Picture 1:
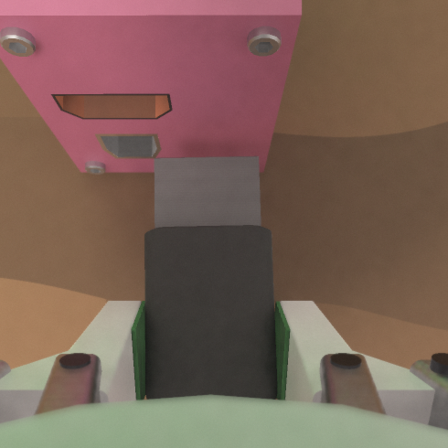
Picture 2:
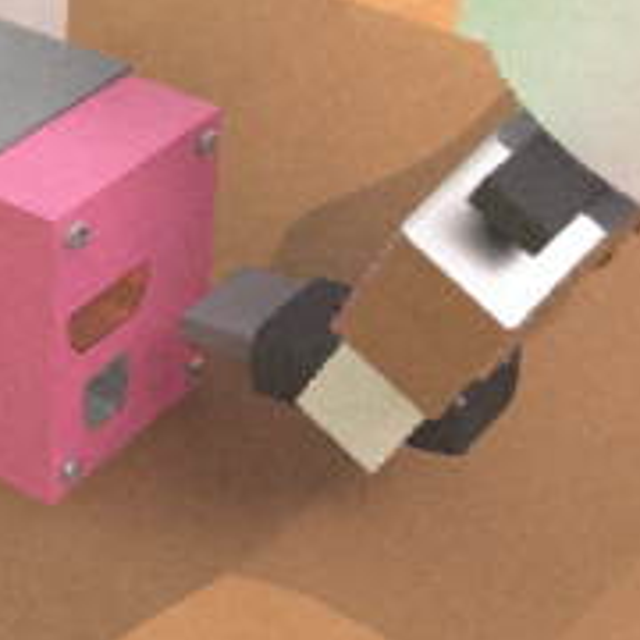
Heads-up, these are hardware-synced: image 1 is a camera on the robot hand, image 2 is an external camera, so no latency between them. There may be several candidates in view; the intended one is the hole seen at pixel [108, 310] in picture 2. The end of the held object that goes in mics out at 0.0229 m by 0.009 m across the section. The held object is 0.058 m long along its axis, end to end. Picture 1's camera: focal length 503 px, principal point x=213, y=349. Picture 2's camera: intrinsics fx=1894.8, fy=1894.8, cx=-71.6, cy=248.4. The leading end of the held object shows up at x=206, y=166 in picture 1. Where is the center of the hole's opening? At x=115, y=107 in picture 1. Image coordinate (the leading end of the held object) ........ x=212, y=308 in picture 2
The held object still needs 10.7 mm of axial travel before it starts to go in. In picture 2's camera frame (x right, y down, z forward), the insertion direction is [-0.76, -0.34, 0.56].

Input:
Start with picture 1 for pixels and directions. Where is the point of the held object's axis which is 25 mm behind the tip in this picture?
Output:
x=208, y=273
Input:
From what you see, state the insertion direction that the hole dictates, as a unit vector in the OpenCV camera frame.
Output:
[0.00, -1.00, 0.03]
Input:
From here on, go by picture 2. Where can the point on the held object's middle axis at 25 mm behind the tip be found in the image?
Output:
x=325, y=345
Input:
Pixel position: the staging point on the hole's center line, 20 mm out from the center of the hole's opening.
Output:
x=195, y=349
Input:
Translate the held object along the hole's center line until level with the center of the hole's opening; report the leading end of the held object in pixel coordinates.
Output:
x=166, y=289
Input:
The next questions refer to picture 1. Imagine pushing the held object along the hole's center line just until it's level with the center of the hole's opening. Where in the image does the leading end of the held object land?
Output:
x=206, y=119
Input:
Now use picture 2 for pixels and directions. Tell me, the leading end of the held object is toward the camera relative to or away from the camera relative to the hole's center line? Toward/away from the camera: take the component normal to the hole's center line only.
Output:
Away
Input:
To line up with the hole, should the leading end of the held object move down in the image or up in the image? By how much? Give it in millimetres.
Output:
Down, 8 mm
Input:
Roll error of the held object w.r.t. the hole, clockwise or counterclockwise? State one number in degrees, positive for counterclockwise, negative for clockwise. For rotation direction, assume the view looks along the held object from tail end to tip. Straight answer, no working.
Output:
-0.7
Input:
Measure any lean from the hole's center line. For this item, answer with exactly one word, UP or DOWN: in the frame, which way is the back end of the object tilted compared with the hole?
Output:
UP
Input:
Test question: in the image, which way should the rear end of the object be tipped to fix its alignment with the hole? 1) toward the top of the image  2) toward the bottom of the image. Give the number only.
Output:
2
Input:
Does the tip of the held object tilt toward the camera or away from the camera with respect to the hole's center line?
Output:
Away
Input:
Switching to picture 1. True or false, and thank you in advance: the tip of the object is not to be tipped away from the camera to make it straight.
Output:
True
